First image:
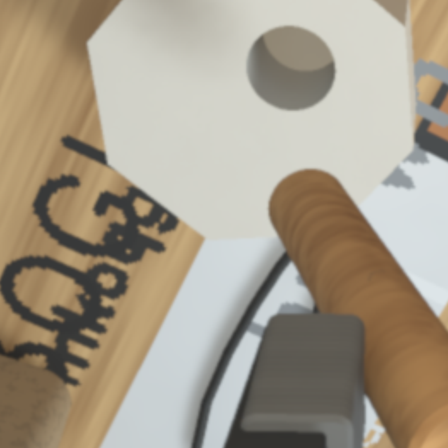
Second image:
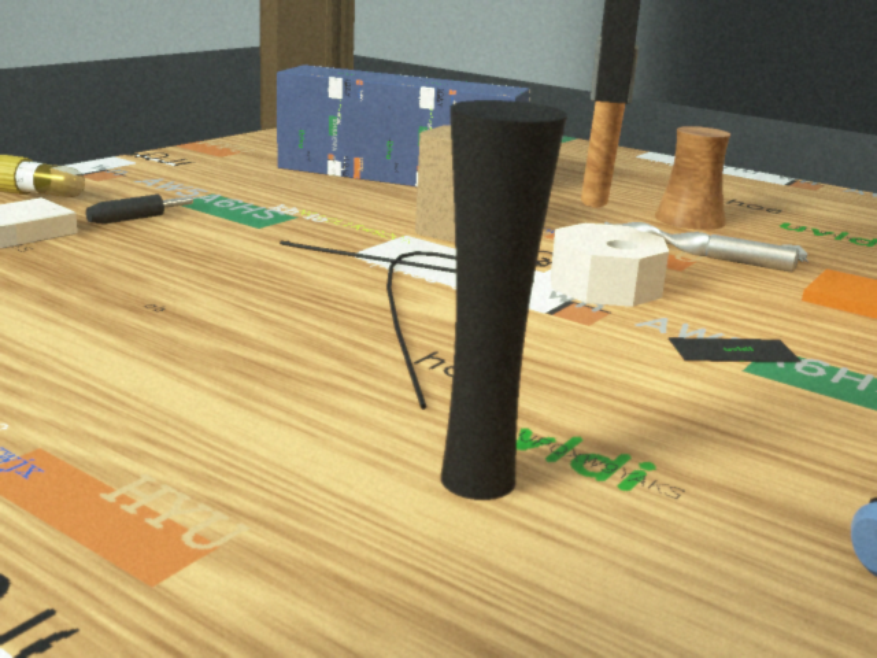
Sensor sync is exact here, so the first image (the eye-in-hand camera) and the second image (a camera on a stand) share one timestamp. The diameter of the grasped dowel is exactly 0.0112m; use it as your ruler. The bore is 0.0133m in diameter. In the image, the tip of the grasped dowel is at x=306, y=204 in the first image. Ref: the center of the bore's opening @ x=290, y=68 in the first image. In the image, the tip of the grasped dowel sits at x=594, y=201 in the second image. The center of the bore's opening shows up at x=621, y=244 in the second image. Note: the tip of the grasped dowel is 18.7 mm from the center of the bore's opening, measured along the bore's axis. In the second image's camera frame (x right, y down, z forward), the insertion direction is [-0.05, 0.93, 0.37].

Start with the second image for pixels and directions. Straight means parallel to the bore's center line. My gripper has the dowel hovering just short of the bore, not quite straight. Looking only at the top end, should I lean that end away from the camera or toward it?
Away from the camera.

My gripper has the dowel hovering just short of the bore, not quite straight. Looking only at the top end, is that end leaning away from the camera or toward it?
Toward the camera.

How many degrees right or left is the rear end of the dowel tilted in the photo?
3° right.

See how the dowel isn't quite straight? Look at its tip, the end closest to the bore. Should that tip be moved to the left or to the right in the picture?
Right

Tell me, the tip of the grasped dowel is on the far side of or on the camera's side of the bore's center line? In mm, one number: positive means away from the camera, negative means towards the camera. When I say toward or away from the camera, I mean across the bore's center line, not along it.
-4

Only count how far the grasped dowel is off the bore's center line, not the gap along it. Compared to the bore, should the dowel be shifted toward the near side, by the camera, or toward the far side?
Toward the far side, 4 mm.

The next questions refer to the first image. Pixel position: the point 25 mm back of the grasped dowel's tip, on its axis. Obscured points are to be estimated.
x=352, y=277

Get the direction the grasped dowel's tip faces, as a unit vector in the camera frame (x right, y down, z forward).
[-0.33, -0.36, 0.87]

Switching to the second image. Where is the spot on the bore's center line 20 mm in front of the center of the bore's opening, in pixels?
x=627, y=199

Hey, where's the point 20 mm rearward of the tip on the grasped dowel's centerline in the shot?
x=601, y=159

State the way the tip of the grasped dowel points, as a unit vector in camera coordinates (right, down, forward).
[-0.03, 0.76, 0.65]

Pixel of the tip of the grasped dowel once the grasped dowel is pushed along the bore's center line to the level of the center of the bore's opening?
x=589, y=244

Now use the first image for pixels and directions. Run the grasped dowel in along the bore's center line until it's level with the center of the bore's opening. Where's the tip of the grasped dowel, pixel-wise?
x=318, y=154

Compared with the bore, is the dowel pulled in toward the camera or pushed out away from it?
Pushed out

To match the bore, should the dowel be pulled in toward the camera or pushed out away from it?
Pulled in
